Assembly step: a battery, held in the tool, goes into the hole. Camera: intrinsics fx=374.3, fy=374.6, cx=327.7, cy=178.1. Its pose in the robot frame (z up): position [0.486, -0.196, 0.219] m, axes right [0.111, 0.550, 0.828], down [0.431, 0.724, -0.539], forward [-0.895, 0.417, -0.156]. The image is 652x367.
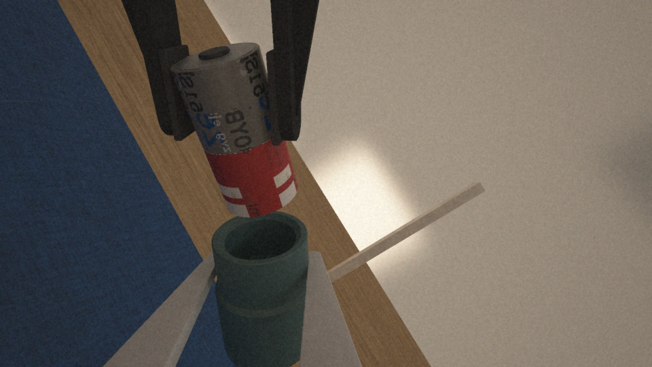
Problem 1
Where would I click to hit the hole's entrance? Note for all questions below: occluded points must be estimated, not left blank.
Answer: [260, 234]

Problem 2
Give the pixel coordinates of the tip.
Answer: [262, 194]

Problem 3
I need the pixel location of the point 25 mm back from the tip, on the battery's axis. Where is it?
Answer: [241, 132]

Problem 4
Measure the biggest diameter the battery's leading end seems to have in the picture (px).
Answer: 73

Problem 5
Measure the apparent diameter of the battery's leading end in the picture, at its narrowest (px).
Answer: 38

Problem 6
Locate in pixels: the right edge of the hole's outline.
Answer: [295, 230]

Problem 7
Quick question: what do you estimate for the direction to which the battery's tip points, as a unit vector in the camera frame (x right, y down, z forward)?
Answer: [0.18, 0.83, 0.53]

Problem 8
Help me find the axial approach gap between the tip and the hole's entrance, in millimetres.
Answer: 15.5

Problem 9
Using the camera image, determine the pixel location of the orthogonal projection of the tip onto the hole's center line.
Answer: [256, 197]

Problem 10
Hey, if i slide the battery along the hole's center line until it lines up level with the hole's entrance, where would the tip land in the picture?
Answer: [265, 231]

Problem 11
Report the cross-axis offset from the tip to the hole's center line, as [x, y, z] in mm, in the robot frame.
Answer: [1.7, -1.1, -1.7]

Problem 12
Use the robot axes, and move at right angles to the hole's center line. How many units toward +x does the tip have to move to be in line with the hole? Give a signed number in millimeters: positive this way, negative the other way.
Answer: 1.7

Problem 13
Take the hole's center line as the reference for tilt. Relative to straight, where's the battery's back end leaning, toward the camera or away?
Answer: It's leaning toward the camera.

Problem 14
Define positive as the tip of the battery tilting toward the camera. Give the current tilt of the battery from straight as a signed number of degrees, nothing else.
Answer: -5

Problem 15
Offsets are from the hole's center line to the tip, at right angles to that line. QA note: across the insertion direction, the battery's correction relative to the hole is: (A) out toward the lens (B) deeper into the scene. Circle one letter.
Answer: A

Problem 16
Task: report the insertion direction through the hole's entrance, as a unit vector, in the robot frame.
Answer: [0.00, 0.83, -0.55]
